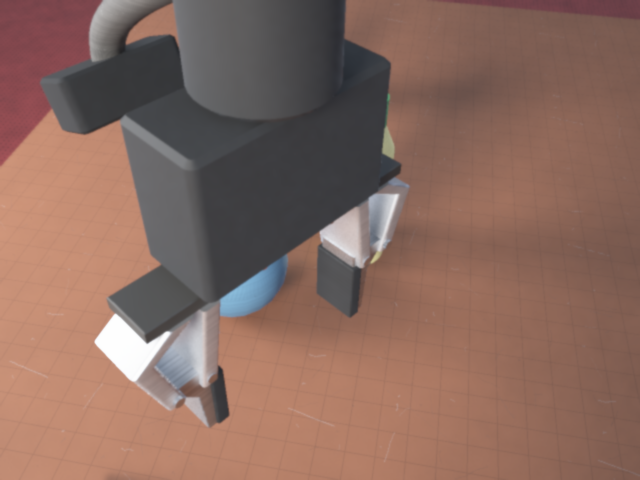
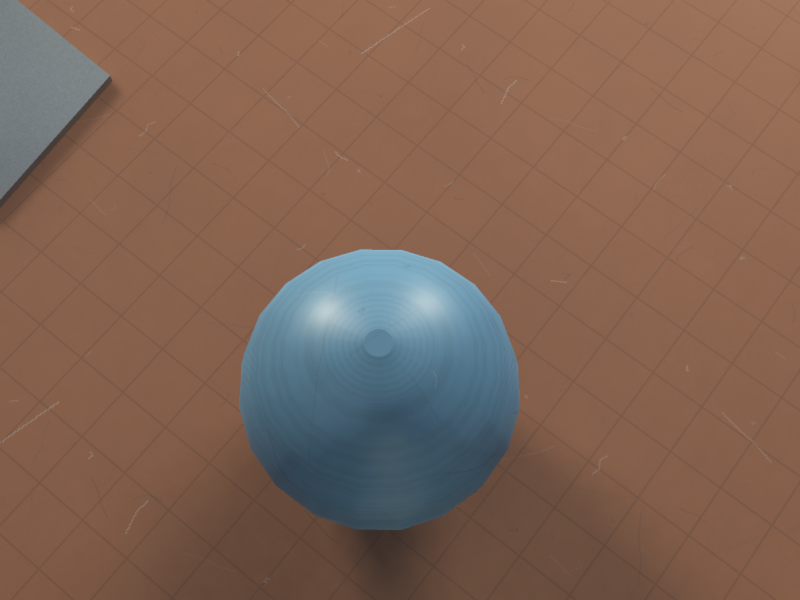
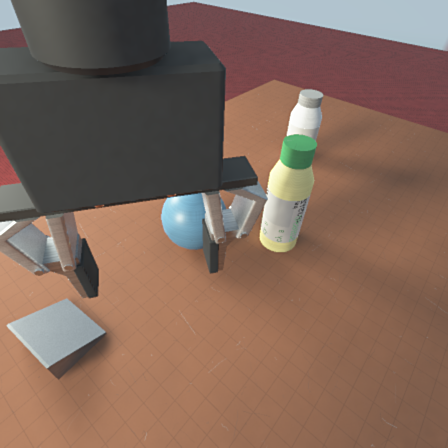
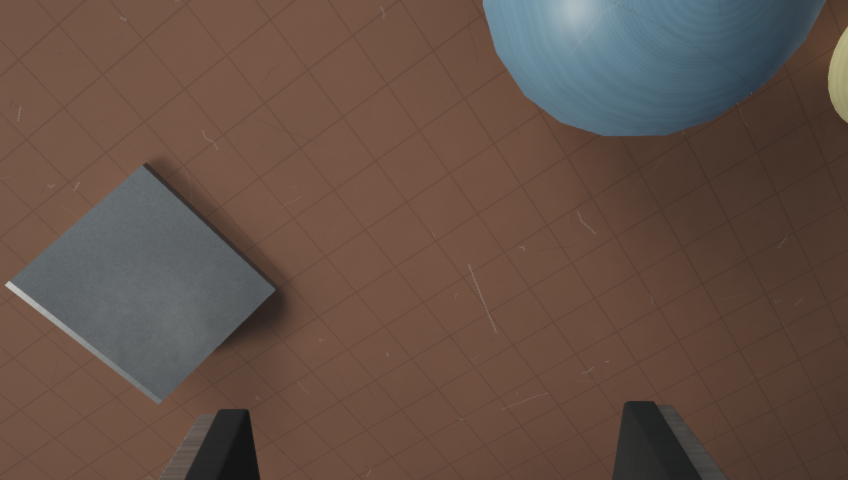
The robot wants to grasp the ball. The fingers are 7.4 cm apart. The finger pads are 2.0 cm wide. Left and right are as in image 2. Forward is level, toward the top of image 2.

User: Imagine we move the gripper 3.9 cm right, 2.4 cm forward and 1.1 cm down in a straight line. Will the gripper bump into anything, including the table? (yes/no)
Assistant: no
